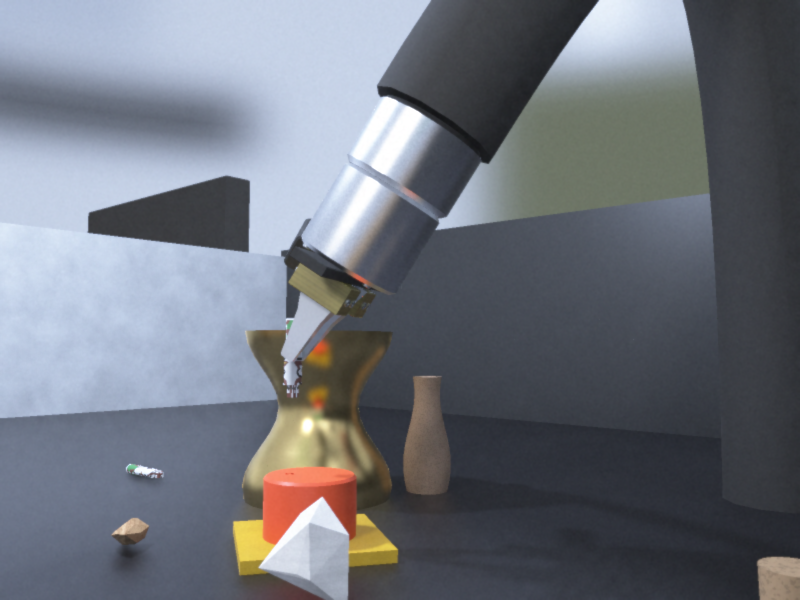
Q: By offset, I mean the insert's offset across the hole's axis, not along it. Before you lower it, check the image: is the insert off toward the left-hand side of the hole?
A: No
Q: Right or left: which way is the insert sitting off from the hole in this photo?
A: right
